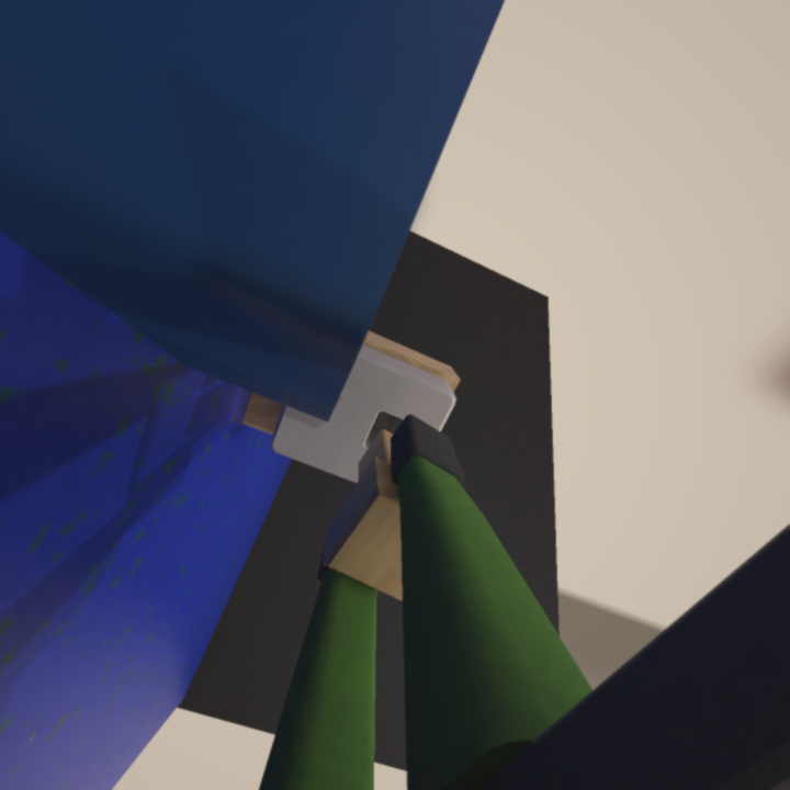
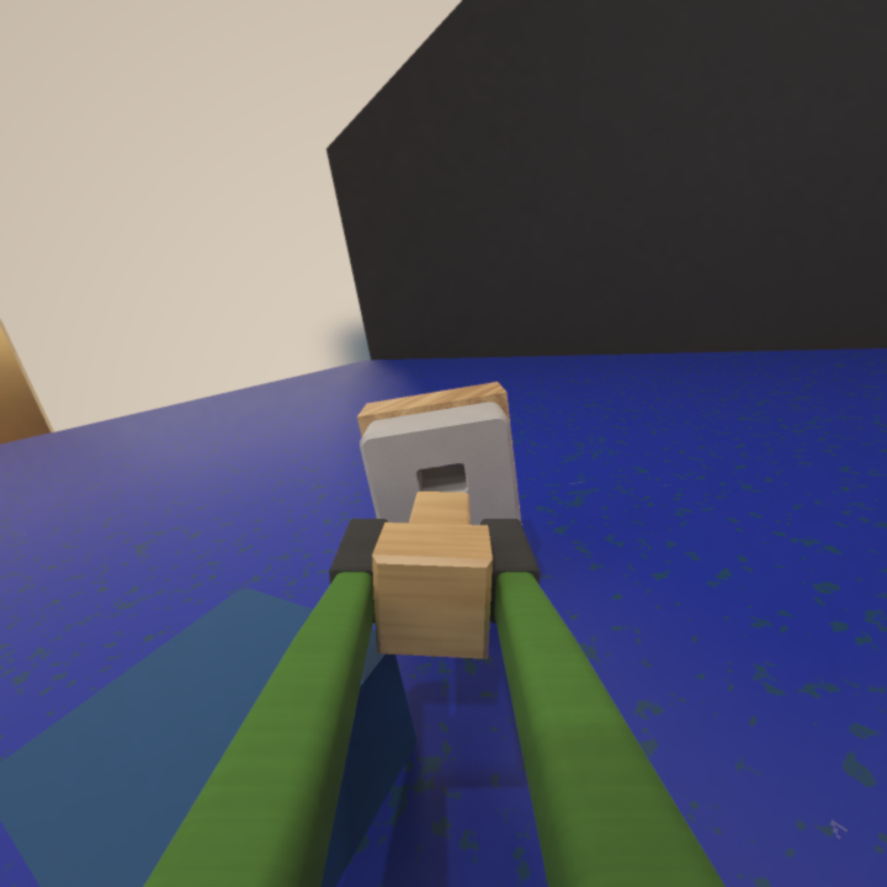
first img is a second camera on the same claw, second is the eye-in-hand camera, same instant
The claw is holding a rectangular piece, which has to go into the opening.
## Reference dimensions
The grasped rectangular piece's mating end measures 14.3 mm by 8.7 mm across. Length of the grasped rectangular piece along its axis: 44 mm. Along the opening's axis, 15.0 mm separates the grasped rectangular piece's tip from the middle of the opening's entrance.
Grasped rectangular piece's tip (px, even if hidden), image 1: (380, 452)
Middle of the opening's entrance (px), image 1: (383, 433)
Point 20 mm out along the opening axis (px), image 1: (382, 461)
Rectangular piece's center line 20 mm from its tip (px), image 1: (385, 485)
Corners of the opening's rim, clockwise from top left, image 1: (379, 410), (404, 420), (386, 455), (363, 446)
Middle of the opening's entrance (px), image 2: (442, 480)
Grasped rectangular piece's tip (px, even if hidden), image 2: (442, 505)
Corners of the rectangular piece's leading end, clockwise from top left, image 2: (420, 493), (465, 494), (465, 517), (420, 515)
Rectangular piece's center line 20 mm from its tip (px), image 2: (439, 541)
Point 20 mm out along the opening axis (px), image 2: (443, 511)
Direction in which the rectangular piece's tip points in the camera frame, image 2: [0.06, -0.26, 0.96]
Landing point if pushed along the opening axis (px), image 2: (442, 483)
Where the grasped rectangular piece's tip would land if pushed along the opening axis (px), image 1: (381, 432)

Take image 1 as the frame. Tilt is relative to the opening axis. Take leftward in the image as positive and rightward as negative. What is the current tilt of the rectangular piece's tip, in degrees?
4°

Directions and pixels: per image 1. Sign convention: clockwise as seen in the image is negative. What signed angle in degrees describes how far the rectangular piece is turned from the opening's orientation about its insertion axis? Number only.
-10

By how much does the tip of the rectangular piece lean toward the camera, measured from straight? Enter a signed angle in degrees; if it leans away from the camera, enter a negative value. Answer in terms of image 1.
-2°

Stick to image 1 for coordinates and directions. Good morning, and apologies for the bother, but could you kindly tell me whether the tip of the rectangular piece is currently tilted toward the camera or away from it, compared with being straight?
Away

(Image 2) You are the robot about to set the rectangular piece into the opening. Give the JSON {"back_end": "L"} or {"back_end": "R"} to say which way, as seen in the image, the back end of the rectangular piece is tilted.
{"back_end": "L"}

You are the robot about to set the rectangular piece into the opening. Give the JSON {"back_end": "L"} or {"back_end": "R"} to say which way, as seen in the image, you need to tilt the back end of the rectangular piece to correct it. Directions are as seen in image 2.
{"back_end": "R"}

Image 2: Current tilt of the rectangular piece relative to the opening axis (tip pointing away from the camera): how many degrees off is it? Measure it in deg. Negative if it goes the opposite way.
+3
